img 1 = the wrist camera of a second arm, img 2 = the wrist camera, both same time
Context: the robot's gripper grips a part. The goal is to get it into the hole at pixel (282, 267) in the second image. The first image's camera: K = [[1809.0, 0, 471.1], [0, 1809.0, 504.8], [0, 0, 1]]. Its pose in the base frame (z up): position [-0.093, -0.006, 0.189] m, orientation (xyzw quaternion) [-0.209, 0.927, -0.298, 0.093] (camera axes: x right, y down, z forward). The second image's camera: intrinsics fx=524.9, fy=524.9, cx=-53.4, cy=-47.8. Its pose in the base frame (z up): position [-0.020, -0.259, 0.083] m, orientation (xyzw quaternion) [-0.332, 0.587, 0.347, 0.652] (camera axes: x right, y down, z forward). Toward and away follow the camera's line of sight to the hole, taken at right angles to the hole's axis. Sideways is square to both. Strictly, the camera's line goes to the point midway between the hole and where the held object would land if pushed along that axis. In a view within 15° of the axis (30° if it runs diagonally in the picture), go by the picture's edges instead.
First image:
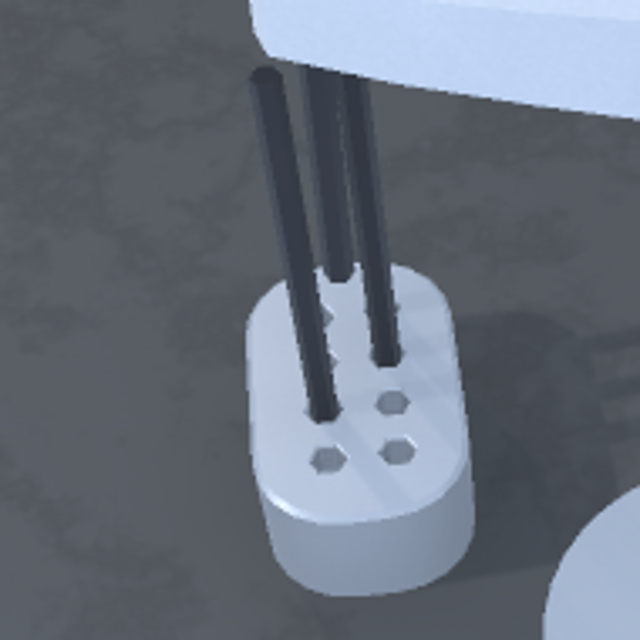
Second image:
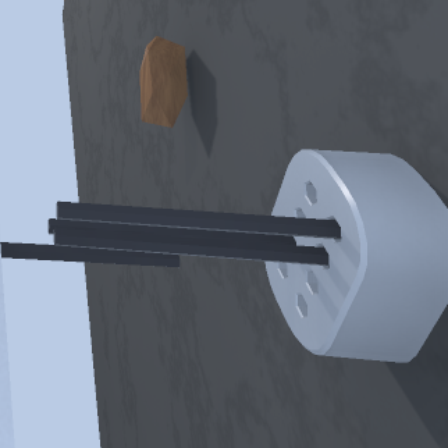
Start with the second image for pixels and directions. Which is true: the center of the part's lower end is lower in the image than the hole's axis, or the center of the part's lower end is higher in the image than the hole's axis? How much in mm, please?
0.0 mm
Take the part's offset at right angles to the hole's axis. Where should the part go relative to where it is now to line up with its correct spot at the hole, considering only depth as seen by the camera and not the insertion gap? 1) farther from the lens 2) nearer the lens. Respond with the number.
1
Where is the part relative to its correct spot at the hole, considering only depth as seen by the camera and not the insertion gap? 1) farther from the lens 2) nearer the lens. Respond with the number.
2
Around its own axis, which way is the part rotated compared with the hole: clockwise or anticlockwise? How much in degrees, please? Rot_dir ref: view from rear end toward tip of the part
Unclear from this view: probably between 32° clockwise and 1° clockwise. I'd look again from closer, or from another side.
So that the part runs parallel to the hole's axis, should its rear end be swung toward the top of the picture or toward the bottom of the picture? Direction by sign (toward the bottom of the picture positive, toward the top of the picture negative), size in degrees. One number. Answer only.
-1
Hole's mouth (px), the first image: (328, 458)
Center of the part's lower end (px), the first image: (339, 274)
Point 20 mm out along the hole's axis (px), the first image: (308, 349)
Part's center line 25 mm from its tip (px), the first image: (320, 101)
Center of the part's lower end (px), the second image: (177, 259)
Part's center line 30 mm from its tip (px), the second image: (39, 251)
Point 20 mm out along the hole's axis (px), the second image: (190, 260)
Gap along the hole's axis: 25.2 mm
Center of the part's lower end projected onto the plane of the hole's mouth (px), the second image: (299, 268)
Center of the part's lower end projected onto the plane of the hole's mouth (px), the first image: (361, 416)
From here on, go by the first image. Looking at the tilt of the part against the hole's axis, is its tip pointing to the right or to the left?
Left
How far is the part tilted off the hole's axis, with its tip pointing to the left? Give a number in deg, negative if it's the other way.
2
